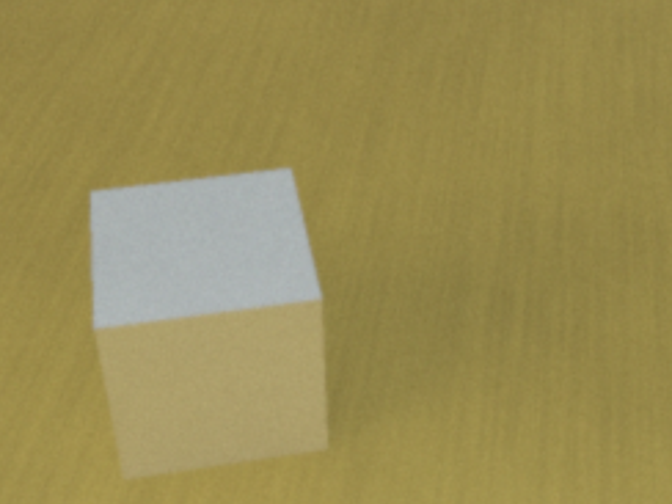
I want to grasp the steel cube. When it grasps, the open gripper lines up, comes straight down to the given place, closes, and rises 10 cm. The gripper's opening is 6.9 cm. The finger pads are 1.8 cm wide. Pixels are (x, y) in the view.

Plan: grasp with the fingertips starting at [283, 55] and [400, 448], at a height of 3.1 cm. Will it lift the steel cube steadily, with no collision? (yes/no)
no
